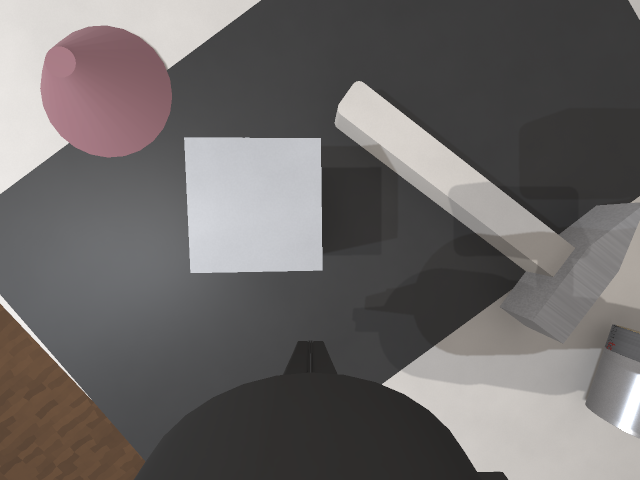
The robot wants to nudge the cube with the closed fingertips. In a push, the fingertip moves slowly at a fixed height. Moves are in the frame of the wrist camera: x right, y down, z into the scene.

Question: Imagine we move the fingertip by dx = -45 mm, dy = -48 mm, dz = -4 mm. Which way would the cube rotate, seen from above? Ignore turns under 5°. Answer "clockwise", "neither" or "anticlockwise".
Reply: clockwise

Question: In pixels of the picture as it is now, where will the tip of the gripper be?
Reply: (214, 250)

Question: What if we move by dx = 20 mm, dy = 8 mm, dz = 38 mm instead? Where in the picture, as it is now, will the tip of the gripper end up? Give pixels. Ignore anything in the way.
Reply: (343, 332)

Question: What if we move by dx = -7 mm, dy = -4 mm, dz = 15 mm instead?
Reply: (298, 328)

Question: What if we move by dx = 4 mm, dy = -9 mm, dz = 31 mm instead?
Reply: (318, 310)

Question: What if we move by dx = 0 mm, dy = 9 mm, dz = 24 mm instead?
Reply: (312, 345)
